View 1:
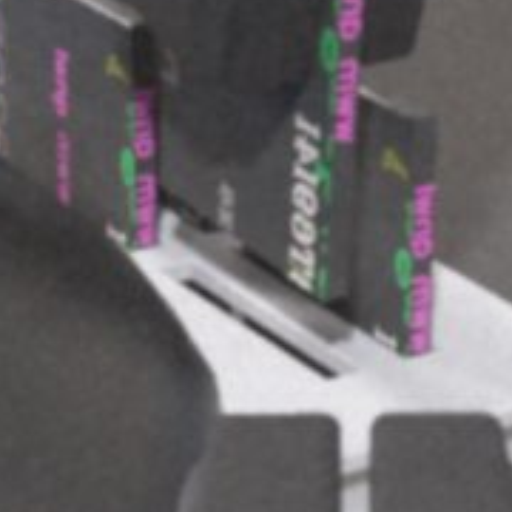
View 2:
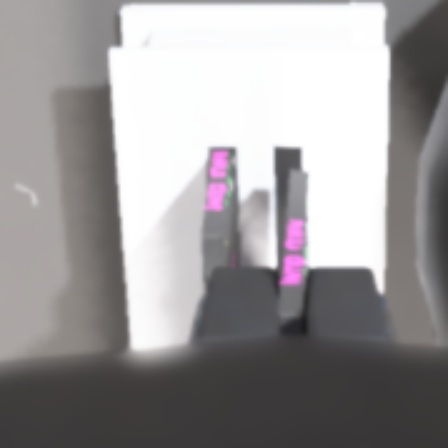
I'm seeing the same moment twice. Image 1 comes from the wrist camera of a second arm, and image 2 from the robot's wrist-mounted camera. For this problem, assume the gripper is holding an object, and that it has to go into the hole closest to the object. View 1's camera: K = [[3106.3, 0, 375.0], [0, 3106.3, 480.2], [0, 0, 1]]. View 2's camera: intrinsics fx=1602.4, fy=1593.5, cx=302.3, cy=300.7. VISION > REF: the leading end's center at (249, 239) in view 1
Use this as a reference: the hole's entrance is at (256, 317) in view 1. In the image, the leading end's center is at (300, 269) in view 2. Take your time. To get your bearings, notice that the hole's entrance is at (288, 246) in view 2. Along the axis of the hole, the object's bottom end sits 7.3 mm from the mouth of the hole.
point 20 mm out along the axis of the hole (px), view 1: (256, 75)
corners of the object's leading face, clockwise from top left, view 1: (159, 186), (182, 181), (346, 297), (322, 302)
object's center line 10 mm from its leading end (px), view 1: (254, 119)
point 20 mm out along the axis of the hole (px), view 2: (286, 340)
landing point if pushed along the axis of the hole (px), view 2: (300, 237)
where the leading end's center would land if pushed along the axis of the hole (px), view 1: (249, 326)
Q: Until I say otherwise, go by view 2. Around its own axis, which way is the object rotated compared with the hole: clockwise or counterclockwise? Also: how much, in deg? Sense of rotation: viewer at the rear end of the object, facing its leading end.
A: clockwise, 0.5 degrees
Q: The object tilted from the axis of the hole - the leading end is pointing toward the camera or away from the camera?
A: away
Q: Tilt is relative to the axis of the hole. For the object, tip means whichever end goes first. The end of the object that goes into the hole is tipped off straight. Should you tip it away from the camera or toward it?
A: toward
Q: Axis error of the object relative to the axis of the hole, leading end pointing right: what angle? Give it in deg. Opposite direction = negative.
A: 1.1
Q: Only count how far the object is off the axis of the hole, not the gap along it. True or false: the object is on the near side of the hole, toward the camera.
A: True
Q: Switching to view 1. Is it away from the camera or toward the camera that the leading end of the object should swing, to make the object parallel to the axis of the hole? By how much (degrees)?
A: toward, 1.6 degrees
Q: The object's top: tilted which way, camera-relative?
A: Toward the camera.
